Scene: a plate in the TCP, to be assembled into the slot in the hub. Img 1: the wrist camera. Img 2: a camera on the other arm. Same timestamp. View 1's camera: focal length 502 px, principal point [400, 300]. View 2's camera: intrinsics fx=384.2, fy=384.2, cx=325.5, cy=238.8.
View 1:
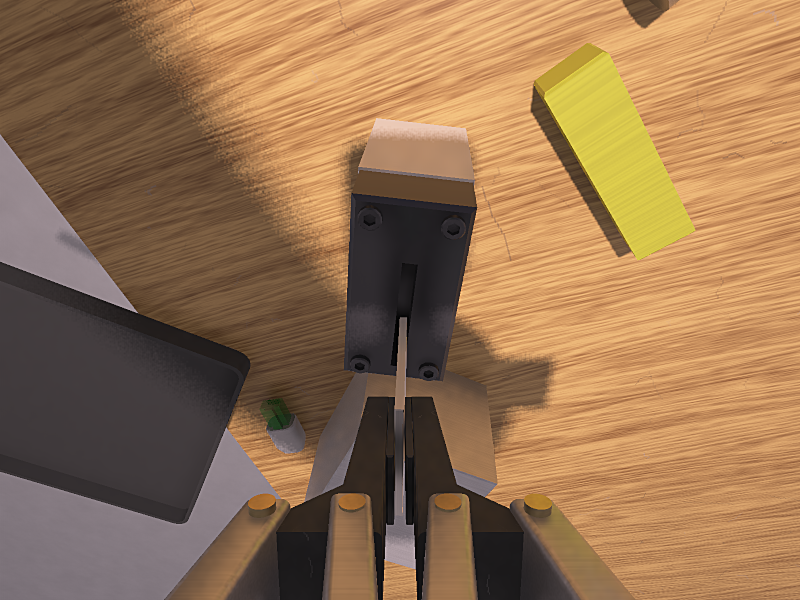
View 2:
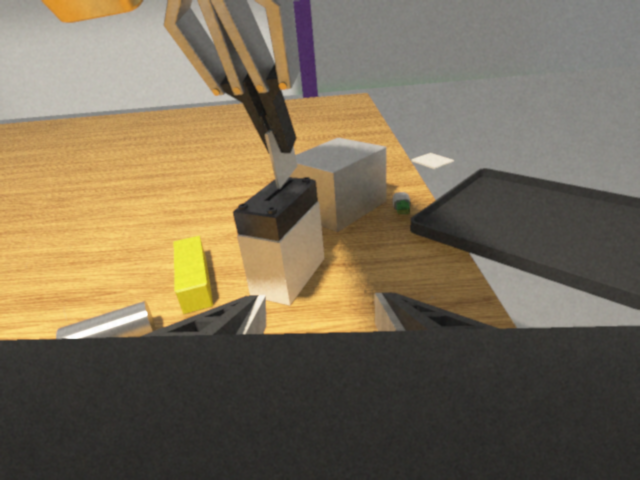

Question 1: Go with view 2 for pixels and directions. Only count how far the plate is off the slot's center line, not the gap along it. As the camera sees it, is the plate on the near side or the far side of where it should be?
the far side

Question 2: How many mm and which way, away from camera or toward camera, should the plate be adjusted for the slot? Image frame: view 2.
15 mm toward the camera.

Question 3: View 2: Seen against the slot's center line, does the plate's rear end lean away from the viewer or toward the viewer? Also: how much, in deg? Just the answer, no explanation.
4.0° toward

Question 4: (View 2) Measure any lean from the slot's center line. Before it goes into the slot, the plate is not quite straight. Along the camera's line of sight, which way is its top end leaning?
Toward the camera

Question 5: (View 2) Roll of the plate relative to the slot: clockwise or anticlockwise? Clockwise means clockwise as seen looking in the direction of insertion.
Anticlockwise

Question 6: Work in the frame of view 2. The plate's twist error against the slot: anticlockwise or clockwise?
The twist error is anticlockwise.
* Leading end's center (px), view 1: [402, 366]
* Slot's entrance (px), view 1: [403, 318]
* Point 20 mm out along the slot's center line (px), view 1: [399, 362]
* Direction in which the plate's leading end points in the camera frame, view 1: [0.03, -0.48, 0.87]
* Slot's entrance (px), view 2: [279, 189]
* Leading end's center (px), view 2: [287, 177]
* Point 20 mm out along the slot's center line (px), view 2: [276, 163]
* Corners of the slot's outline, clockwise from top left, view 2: [263, 200], [289, 179], [294, 179], [269, 201]
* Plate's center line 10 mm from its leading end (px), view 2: [285, 165]
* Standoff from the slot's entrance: 3 mm
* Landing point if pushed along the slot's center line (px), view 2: [288, 180]
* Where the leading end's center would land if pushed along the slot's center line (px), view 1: [403, 359]
